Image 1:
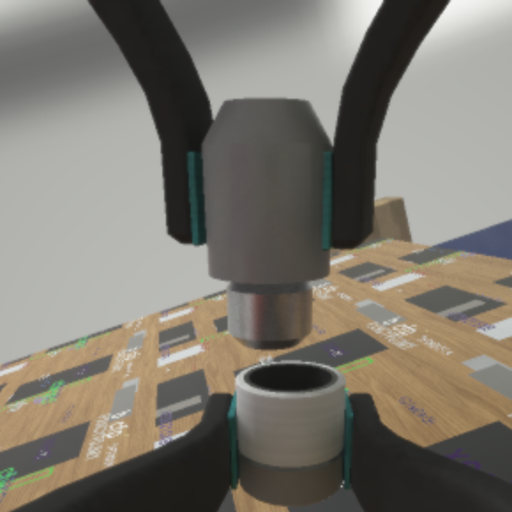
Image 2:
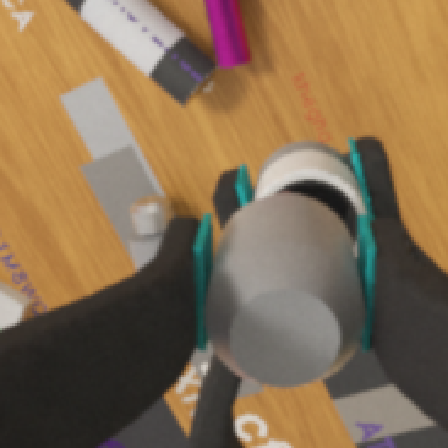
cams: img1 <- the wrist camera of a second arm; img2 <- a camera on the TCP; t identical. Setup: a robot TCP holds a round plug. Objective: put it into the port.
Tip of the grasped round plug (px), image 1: (270, 342)
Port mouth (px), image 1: (290, 376)
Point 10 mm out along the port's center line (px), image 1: (290, 329)
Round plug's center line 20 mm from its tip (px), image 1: (268, 241)
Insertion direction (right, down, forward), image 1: [0.00, 0.93, 0.38]
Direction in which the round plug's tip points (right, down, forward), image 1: [0.00, 0.93, 0.38]
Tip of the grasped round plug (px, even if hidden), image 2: (285, 232)
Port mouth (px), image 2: (309, 226)
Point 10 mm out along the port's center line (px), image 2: (311, 244)
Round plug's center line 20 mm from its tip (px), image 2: (285, 273)
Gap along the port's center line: 0.0067 m
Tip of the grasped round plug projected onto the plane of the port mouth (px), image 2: (285, 220)
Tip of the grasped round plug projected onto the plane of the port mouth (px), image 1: (270, 373)
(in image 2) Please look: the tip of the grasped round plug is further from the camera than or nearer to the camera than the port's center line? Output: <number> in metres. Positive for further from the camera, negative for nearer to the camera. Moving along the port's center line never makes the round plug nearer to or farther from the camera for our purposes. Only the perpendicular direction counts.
-0.0014
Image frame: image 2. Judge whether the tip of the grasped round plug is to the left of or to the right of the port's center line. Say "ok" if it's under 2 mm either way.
Left
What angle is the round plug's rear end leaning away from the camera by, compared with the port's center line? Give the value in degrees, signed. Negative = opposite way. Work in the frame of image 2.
0
